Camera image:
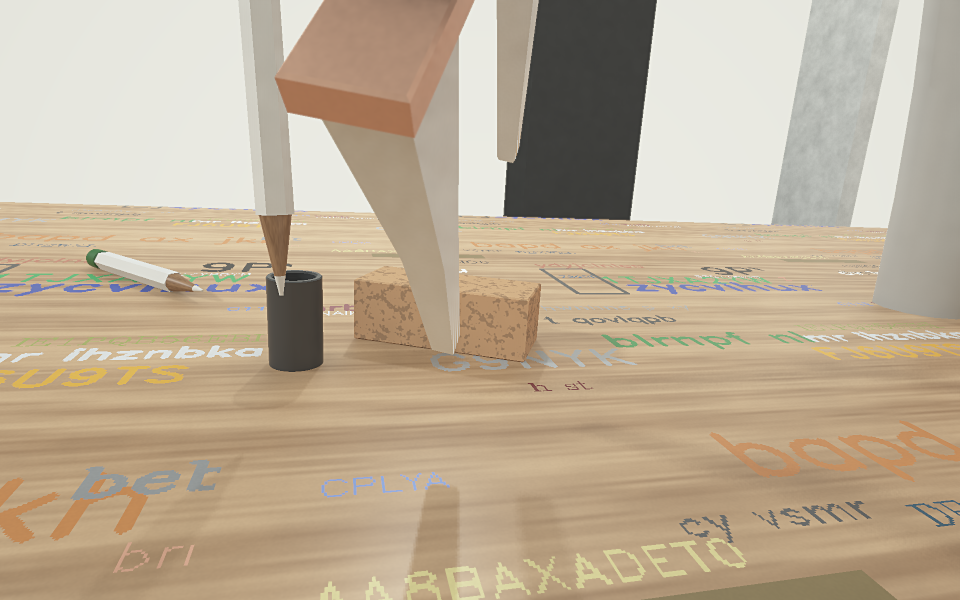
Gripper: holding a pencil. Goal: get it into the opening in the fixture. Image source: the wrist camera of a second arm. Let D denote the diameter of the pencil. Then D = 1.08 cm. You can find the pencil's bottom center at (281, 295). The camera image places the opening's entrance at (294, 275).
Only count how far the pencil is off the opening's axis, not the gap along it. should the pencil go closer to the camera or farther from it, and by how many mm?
farther from the camera, 33.4 mm
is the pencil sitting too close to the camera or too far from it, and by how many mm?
too close to the camera, 33.4 mm
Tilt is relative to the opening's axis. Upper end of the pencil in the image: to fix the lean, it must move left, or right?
right
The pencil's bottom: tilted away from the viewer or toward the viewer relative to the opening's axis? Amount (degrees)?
Toward, 4°
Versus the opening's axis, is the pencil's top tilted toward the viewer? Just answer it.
No
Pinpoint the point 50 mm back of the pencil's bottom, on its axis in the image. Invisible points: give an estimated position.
(268, 123)
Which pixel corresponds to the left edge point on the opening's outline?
(272, 275)
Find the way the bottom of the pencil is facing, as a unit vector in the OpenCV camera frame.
[0.01, 0.98, 0.20]
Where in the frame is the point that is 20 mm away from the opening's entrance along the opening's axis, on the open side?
(293, 219)
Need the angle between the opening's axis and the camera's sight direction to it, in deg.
77°
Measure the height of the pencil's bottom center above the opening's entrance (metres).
0.0016 m
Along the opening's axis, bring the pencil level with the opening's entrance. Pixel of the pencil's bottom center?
(281, 300)
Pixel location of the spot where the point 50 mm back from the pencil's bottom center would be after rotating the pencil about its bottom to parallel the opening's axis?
(276, 122)
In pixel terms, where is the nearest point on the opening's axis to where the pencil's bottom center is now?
(294, 271)
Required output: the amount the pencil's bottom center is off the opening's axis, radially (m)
0.0336 m
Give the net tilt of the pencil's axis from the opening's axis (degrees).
5°
